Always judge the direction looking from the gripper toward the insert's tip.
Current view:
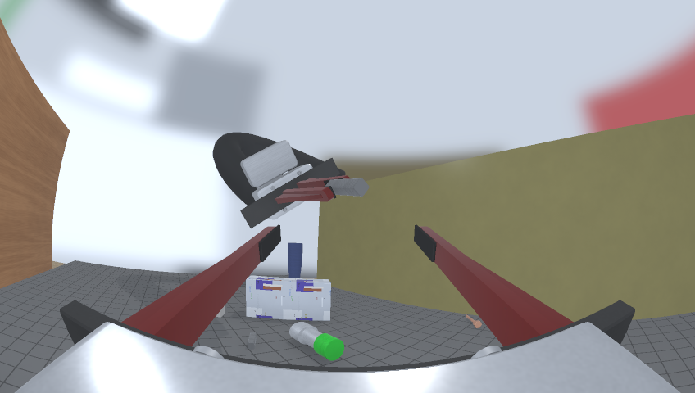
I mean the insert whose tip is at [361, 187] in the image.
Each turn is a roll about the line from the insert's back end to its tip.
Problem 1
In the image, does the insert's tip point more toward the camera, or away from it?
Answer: toward

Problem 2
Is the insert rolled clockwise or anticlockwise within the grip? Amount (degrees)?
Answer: clockwise, 19°

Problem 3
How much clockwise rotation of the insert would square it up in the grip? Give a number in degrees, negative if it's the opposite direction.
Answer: -19
